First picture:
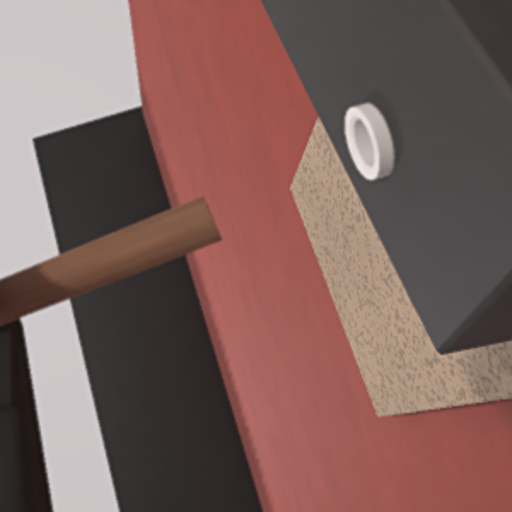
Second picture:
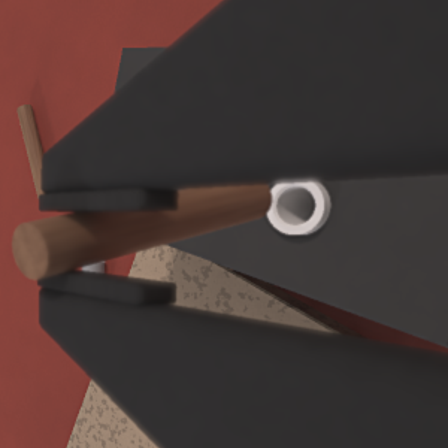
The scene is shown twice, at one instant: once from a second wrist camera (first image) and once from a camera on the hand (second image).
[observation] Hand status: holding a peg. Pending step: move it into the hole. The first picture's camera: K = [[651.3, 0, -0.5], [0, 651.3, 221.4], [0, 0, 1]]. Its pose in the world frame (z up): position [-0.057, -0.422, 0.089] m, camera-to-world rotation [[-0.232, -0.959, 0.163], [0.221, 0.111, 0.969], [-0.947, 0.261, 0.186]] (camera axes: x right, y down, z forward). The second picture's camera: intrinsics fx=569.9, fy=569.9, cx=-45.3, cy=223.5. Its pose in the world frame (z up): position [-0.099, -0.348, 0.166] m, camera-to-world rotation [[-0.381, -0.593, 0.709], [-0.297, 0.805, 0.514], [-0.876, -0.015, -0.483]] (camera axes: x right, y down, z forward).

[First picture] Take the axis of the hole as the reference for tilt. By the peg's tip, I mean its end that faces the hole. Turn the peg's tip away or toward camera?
away
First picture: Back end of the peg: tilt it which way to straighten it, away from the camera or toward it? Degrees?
Toward the camera, 7°
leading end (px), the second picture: (250, 197)
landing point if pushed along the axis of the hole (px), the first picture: (384, 173)
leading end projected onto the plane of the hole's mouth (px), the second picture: (333, 202)
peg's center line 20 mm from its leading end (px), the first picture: (93, 265)
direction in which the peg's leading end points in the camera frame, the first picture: [0.87, -0.38, -0.30]
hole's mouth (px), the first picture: (361, 143)
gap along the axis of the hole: 25.0 mm
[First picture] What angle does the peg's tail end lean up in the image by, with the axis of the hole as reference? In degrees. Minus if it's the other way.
-8
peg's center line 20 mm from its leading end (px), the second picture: (170, 217)
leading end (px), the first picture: (212, 217)
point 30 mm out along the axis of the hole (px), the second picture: (193, 200)
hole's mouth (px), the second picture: (293, 205)
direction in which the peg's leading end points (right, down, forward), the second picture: [0.86, -0.17, 0.48]
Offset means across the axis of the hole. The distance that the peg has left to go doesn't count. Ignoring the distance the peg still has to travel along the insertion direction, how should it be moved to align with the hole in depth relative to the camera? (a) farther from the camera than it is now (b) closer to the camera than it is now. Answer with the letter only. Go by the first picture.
a
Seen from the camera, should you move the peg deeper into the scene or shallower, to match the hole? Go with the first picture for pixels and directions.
Deeper
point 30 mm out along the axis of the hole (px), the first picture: (169, 195)
